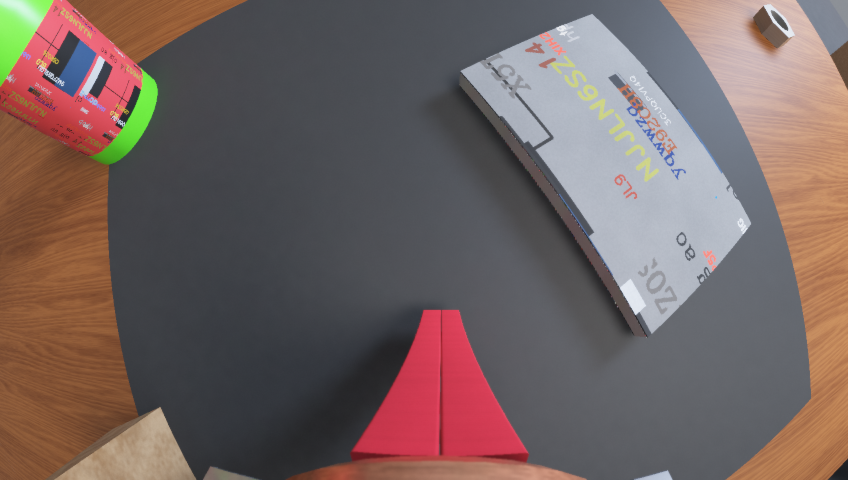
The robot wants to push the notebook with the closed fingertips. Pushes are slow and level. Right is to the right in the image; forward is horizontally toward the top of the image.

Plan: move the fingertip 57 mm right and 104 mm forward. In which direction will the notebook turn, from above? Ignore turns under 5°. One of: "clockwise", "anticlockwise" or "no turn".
clockwise
